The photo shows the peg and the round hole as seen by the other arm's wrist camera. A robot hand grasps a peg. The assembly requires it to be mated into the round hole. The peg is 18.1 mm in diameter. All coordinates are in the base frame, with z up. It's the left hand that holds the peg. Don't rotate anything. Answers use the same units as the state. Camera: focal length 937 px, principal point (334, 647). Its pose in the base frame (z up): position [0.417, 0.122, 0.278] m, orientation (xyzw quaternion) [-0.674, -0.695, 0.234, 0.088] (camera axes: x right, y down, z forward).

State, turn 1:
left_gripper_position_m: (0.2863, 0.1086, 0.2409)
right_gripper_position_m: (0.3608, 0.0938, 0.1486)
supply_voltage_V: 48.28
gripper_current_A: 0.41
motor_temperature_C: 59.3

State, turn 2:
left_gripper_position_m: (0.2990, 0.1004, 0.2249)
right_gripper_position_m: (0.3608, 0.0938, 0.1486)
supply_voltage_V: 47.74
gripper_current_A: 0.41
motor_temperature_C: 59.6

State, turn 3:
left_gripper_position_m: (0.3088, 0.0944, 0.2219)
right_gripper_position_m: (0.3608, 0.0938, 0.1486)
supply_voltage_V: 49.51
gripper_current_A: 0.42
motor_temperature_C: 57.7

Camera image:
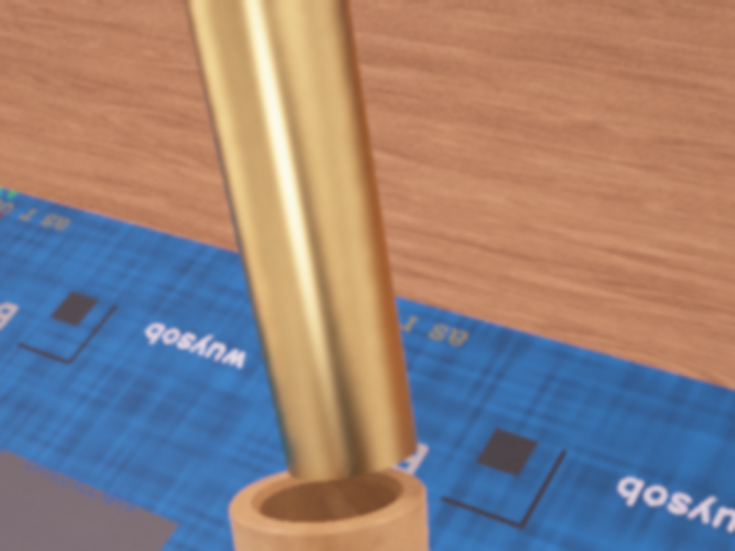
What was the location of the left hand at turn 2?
(0.2990, 0.1004, 0.2249)

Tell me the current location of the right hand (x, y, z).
(0.3608, 0.0938, 0.1486)

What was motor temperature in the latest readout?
57.7 C
